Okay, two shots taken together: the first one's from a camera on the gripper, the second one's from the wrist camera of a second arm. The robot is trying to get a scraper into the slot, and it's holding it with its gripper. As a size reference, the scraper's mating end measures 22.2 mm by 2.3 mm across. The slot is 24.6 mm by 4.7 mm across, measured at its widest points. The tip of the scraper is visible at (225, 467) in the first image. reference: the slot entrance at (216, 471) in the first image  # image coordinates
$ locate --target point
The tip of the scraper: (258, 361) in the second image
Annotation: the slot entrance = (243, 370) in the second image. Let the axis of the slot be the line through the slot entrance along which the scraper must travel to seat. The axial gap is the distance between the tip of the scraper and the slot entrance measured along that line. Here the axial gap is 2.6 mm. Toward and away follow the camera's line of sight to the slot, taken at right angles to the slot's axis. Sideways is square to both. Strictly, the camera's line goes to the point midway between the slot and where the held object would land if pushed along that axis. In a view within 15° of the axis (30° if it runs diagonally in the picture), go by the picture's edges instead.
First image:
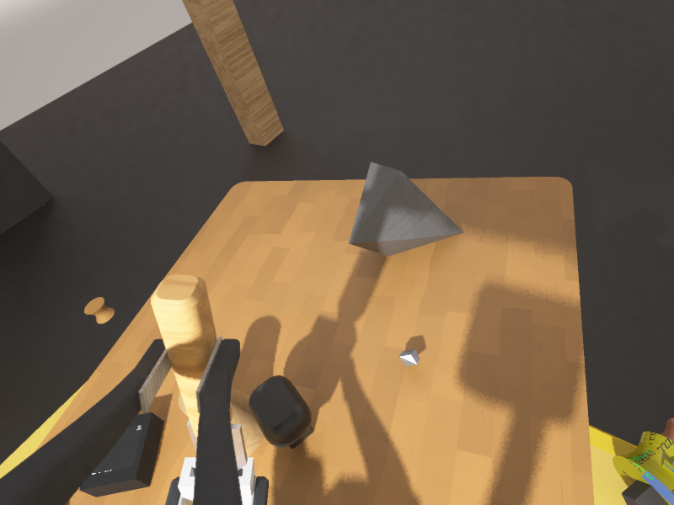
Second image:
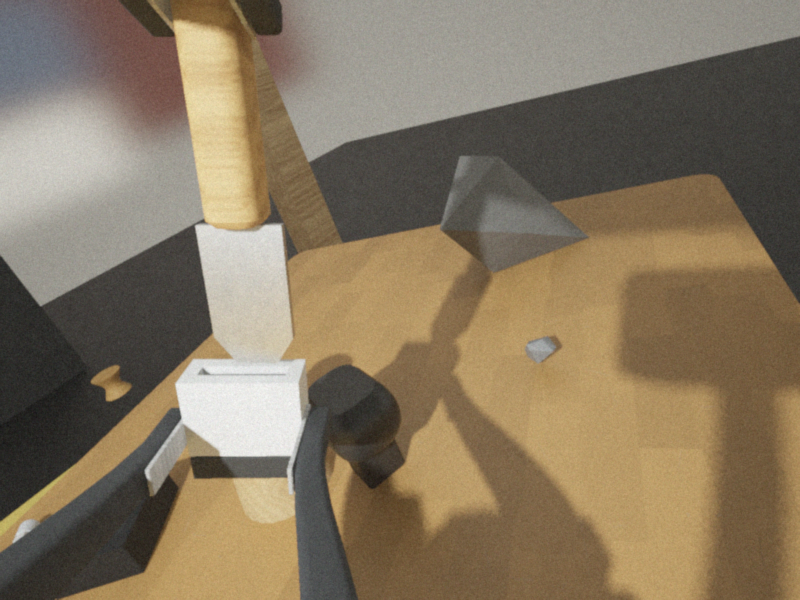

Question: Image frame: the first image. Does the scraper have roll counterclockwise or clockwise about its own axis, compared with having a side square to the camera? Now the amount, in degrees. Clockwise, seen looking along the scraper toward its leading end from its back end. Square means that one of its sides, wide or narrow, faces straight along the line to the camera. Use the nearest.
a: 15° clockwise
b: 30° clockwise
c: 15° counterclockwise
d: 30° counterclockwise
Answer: b
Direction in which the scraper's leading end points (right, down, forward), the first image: [-0.05, 0.79, 0.61]
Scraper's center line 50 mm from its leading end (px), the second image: (233, 180)
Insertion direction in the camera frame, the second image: [-0.01, 0.92, 0.38]
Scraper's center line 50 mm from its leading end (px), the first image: (210, 410)
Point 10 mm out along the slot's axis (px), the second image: (239, 339)
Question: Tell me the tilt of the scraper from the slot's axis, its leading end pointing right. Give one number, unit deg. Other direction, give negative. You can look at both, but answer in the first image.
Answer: +1
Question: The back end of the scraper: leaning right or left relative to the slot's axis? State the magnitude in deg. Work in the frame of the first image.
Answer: Left, 1°
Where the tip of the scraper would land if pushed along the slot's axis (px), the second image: (259, 370)
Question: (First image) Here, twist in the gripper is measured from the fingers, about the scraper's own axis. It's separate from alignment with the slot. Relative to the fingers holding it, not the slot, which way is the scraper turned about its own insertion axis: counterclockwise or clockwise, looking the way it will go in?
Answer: Clockwise
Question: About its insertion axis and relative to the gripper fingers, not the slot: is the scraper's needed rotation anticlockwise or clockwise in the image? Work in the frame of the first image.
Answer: anticlockwise
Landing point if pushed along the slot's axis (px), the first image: (225, 470)
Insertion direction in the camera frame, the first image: [-0.08, 0.77, 0.63]
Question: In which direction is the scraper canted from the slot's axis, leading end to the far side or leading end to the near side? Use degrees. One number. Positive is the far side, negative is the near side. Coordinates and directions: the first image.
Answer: -3
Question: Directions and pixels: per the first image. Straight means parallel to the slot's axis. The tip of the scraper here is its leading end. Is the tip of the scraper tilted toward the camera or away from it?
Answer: toward
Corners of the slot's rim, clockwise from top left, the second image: (202, 366), (289, 366), (285, 375), (196, 375)
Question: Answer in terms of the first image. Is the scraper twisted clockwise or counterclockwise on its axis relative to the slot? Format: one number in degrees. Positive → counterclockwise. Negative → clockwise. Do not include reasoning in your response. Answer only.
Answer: -6
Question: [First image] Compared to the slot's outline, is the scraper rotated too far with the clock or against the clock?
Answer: with
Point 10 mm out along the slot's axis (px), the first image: (214, 462)
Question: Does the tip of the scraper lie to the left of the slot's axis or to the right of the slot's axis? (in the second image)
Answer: Right
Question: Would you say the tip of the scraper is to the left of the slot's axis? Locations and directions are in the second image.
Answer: No
